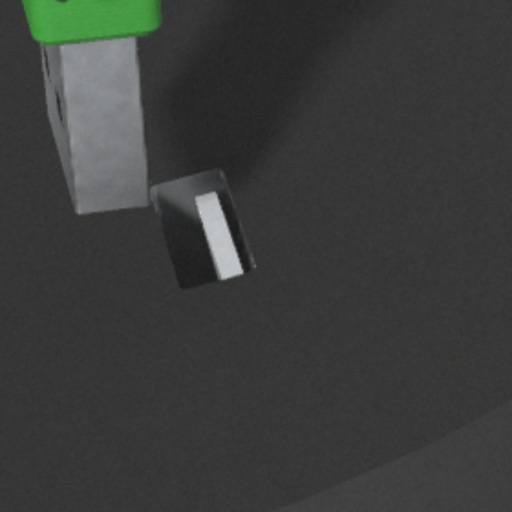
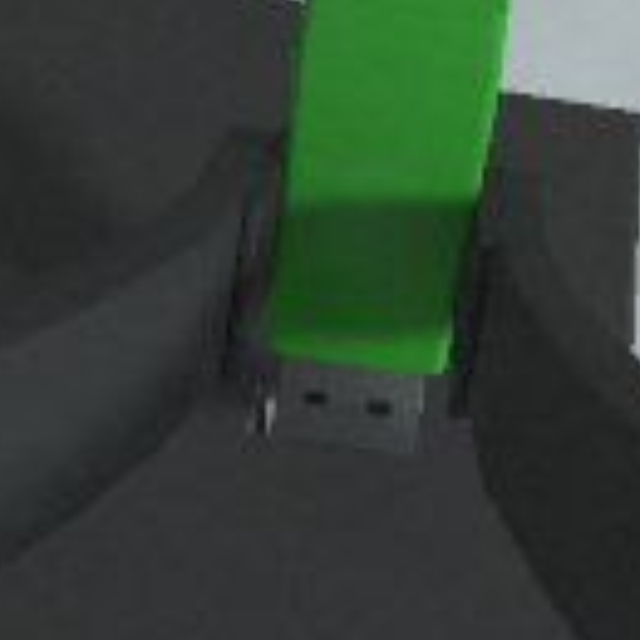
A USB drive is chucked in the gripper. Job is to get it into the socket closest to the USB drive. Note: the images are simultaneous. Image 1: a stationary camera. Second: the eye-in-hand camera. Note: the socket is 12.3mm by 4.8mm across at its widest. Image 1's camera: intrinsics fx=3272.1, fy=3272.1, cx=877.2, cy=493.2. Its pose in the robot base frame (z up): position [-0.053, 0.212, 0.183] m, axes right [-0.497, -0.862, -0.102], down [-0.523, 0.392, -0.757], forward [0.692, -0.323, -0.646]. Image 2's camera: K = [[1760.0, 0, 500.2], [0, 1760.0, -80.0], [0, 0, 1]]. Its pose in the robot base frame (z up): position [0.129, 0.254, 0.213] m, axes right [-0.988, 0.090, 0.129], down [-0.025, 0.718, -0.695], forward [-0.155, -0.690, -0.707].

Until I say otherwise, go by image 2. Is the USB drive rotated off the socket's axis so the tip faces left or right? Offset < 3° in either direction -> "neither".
neither
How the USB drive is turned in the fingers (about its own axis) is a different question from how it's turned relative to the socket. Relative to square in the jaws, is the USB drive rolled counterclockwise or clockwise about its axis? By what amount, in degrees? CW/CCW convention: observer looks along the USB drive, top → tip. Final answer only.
0°
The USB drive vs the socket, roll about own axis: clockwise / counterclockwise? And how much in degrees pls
0°
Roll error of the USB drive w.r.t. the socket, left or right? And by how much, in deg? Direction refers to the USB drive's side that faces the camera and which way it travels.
0°
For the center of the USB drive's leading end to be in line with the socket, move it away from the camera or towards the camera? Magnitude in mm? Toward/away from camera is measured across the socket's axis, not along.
4.9 mm away
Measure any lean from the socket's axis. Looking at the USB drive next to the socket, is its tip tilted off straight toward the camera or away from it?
Its tip is tilted off toward the camera.
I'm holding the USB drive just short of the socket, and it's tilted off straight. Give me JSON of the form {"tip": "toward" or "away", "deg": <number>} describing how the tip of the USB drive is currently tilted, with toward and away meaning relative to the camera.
{"tip": "toward", "deg": 10}
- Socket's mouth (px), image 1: [201, 227]
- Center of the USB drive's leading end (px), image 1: [99, 160]
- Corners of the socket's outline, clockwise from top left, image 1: [148, 187], [221, 167], [257, 269], [180, 291]
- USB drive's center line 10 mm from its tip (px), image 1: [84, 14]
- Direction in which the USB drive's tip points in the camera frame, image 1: [-0.06, 0.79, 0.61]
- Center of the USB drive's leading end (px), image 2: [344, 425]
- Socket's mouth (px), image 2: [319, 418]
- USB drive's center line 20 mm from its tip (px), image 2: [368, 262]
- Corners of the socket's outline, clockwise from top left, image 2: [257, 384], [391, 405], [383, 453], [246, 432]
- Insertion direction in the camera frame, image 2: [-0.13, 0.70, 0.71]
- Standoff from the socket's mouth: 8.2 mm
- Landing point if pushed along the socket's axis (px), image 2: [338, 471]
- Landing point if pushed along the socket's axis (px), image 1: [133, 269]
